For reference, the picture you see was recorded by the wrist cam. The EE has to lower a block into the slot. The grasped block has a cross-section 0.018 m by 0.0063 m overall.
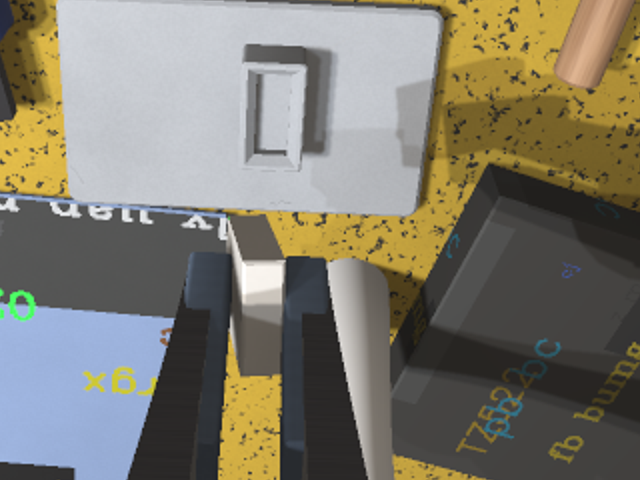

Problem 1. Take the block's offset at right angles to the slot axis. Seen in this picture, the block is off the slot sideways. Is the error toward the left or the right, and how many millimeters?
Toward the left, 3.7 mm
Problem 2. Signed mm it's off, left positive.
3.7 mm
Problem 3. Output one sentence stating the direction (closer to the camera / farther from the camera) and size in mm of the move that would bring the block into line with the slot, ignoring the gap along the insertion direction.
Move it 3.8 mm closer to the camera.
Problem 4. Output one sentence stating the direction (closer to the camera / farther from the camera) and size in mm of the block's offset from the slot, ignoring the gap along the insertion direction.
The block is 3.8 mm farther from the camera.
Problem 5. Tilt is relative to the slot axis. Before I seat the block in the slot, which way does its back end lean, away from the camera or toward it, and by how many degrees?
Toward the camera, by 16 degrees.
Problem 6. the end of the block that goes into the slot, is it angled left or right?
left
